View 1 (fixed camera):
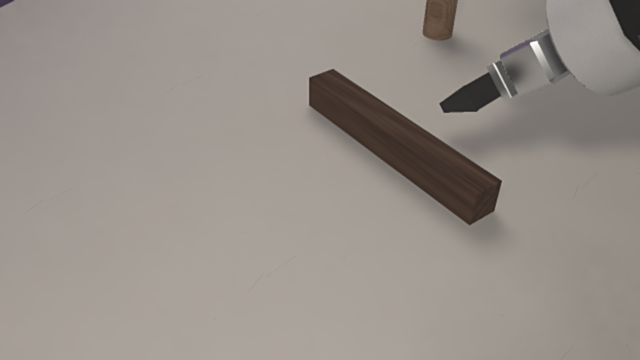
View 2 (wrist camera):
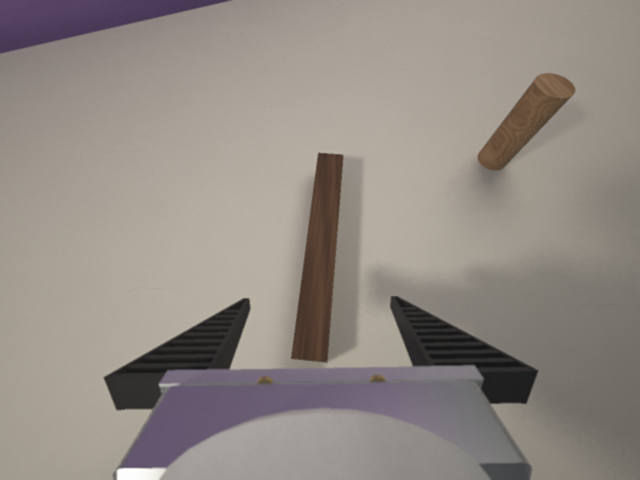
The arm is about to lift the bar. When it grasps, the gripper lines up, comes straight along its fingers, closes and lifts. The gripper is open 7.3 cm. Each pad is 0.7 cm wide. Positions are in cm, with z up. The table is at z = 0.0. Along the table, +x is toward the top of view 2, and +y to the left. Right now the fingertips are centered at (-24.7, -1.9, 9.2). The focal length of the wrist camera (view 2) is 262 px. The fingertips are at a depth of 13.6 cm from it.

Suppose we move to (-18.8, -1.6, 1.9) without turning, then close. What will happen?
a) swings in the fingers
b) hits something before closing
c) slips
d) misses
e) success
e

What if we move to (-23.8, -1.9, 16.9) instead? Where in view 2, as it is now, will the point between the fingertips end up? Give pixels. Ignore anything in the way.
(319, 211)

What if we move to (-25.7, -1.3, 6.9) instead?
(309, 327)

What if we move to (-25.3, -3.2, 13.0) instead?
(354, 299)

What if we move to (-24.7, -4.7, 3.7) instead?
(360, 317)

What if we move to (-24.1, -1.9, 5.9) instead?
(320, 302)

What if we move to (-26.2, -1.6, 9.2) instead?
(314, 332)

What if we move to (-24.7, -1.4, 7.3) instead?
(312, 308)

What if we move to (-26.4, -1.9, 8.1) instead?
(320, 339)
